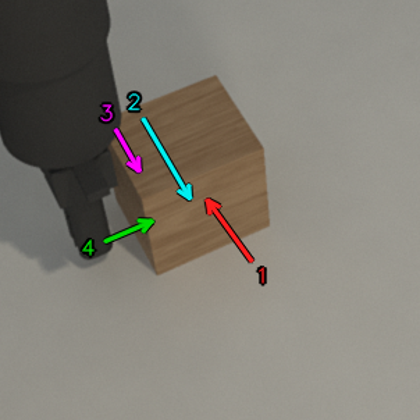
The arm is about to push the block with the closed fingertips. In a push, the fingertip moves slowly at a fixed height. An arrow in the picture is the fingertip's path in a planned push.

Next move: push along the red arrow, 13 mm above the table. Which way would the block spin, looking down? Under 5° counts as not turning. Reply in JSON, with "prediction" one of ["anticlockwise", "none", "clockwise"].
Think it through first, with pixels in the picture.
The push goes from [251, 260] to [207, 200].
In the picture, it goes mostly up.
The center of mass is at [186, 175]. Projected to the push's height, it's at [190, 198].
The push's line passes right of the center of mass.
Pushing up, right of the center of mass, turns it counterclockwise.
Answer: {"prediction": "anticlockwise"}
